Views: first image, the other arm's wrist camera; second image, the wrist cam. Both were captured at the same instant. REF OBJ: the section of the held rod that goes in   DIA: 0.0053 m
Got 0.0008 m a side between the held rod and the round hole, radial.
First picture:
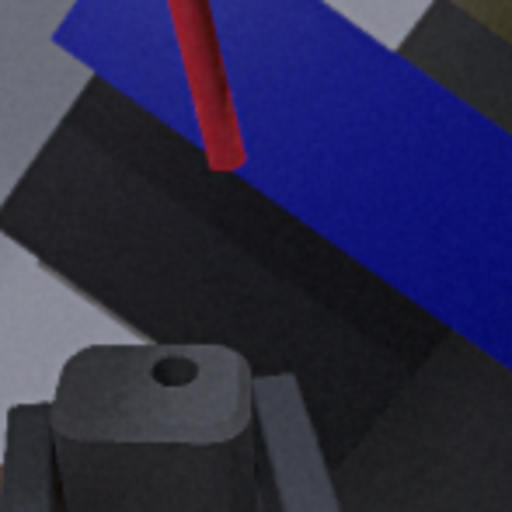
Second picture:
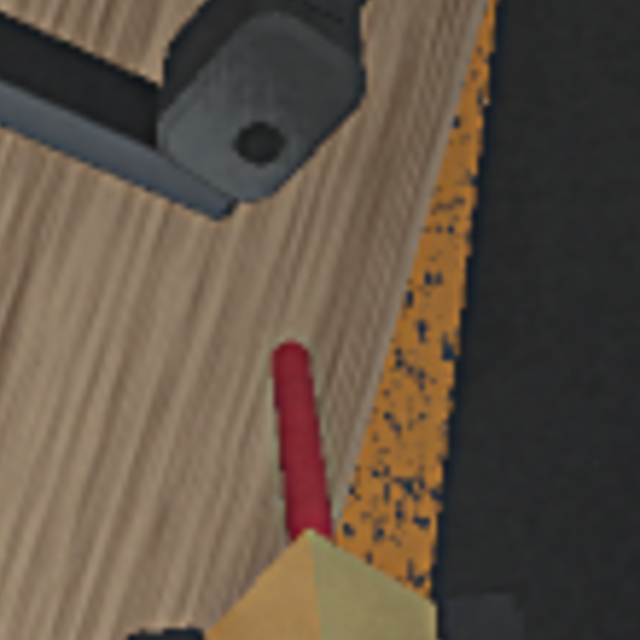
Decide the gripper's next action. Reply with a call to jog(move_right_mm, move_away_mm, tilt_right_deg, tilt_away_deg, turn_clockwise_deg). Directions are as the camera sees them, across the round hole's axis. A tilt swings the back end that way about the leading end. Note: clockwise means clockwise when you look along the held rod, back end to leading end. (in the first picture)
jog(-10.2, -11.5, 9, 3, 0)
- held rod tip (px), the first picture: [227, 161]
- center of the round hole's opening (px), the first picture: [174, 369]
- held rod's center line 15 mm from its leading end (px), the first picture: [205, 69]
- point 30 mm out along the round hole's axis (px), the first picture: [157, 196]
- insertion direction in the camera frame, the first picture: [0.12, 0.88, 0.45]
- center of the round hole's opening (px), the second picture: [259, 145]
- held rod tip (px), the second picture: [290, 358]
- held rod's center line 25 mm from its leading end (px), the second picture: [303, 472]
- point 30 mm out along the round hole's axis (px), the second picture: [259, 276]
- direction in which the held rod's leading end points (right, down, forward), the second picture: [-0.03, -0.50, 0.87]
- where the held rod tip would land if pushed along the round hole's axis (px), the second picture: [287, 230]
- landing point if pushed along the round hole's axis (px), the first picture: [236, 318]
